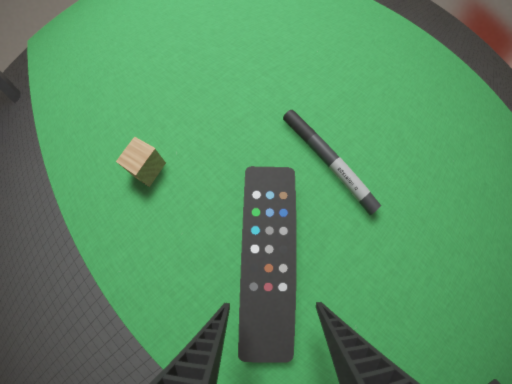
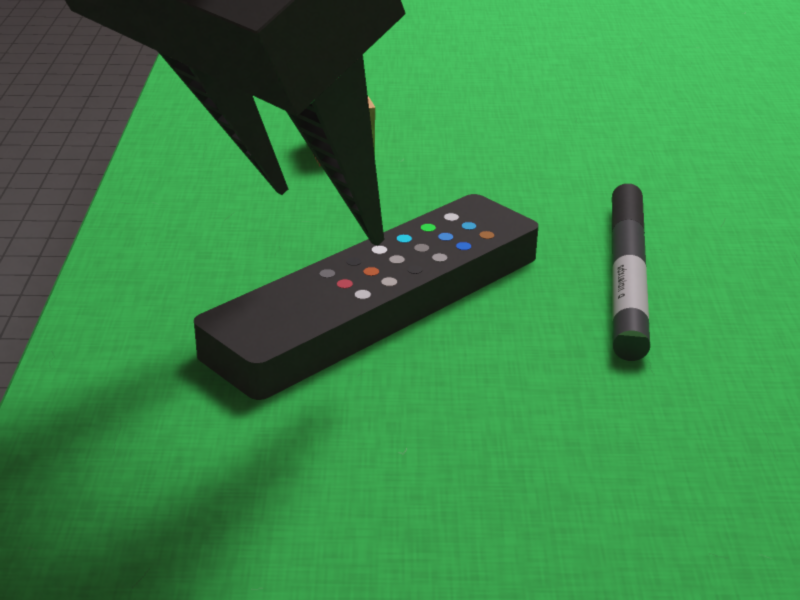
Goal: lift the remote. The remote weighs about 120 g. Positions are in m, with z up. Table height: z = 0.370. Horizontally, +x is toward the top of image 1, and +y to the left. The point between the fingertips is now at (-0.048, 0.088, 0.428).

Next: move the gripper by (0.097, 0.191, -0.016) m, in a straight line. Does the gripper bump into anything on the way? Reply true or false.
false
